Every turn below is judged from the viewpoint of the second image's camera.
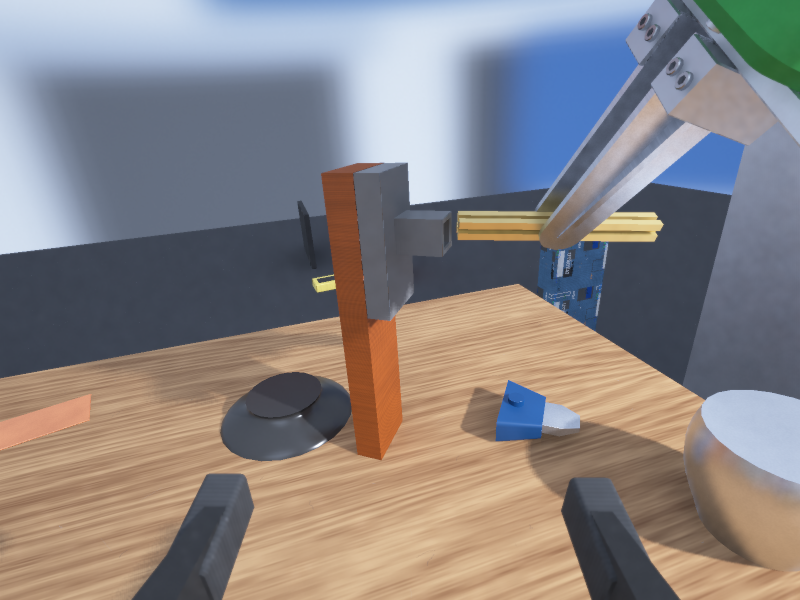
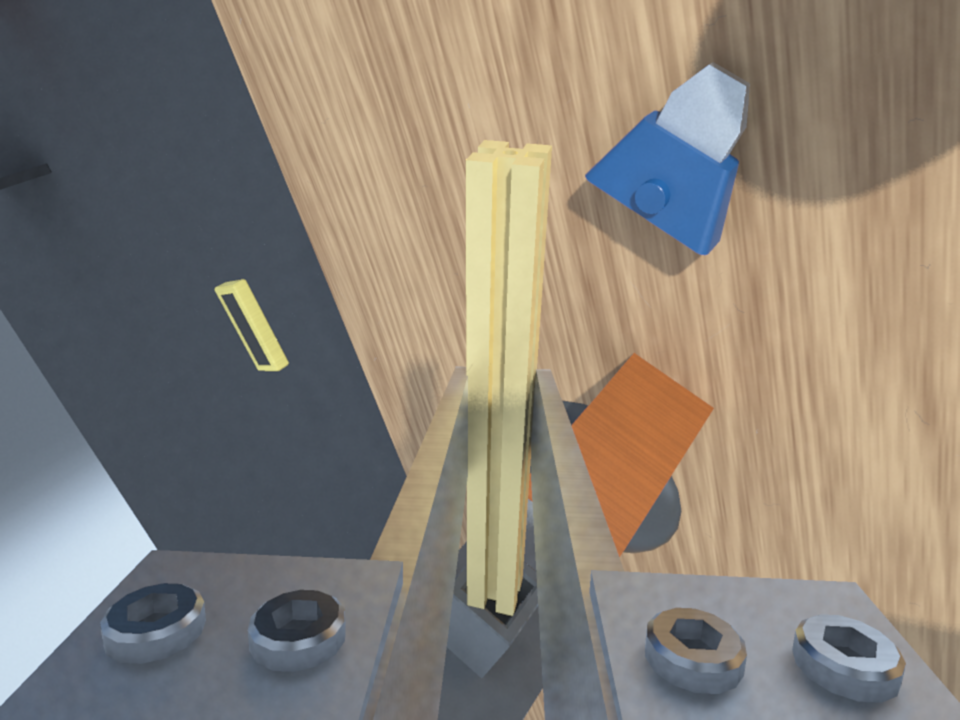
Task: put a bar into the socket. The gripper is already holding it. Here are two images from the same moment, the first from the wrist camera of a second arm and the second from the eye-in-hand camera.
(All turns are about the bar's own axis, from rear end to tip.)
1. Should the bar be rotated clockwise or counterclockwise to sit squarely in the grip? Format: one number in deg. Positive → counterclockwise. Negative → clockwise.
12
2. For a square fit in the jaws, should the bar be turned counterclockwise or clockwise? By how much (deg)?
12° counterclockwise
